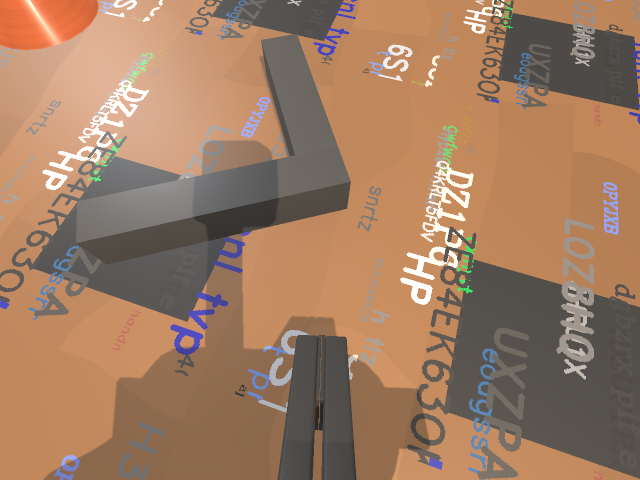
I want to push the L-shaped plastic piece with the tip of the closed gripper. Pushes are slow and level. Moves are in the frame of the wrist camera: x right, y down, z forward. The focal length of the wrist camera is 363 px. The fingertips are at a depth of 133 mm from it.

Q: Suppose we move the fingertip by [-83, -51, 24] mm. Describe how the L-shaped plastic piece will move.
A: It slides, and turns clockwise by about 15° (seen from above).
